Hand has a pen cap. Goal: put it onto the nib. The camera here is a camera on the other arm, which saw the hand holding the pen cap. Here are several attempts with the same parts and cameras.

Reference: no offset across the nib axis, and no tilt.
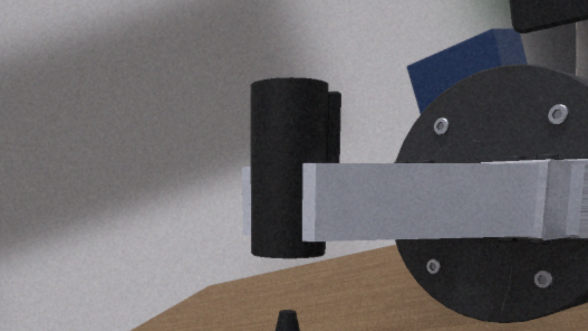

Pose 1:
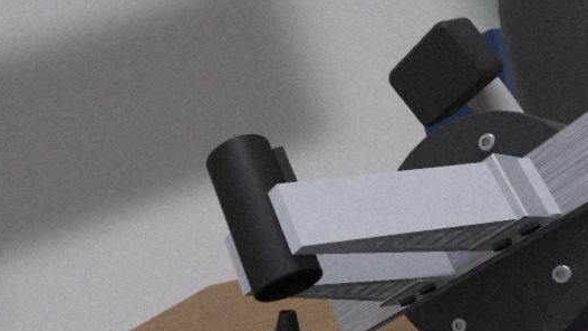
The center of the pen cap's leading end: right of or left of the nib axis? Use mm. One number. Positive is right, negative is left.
0

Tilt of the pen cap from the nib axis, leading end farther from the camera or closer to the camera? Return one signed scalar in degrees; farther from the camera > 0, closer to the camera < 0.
-28

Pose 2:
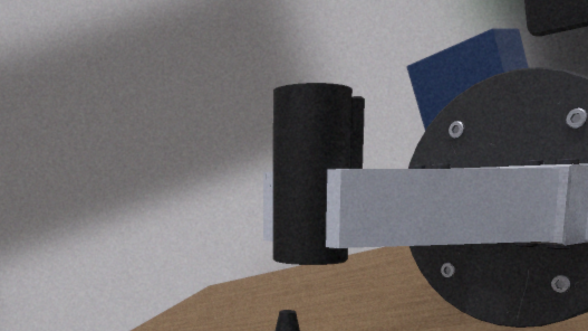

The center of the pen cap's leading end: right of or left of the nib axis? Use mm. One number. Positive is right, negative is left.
4

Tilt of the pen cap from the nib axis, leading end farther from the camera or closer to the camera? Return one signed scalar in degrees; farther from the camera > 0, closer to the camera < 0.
0

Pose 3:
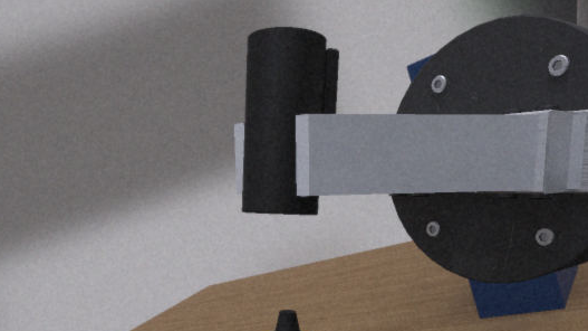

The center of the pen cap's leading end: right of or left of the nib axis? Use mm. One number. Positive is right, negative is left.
-2

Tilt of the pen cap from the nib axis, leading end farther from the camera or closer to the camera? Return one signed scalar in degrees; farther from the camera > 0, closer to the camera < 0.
-3

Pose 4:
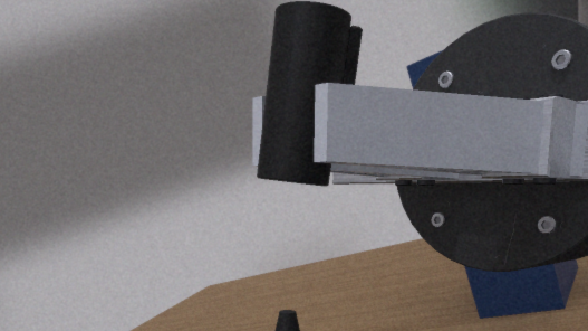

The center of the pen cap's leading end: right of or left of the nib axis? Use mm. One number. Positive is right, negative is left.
1

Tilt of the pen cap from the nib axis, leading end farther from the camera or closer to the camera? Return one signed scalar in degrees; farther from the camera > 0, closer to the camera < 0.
0

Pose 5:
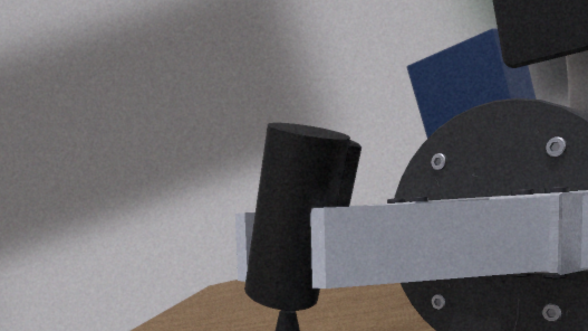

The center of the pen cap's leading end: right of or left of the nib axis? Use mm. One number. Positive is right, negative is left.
-1

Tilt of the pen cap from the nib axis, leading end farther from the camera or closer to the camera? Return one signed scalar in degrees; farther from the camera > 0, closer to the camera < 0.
13

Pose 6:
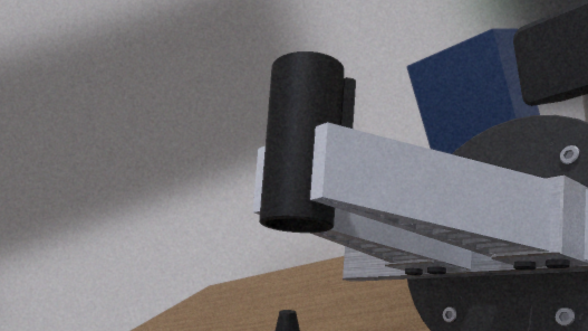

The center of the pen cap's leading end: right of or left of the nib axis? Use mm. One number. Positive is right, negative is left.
2

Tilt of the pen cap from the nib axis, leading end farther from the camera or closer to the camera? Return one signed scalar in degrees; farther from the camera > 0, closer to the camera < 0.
-15

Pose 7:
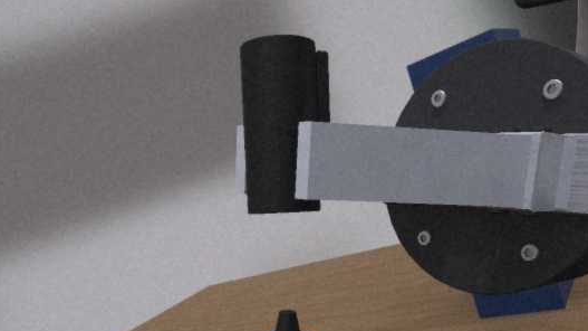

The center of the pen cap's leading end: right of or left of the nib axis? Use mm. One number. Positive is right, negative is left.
-1

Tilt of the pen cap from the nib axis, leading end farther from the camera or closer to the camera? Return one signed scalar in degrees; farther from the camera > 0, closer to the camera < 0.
-2
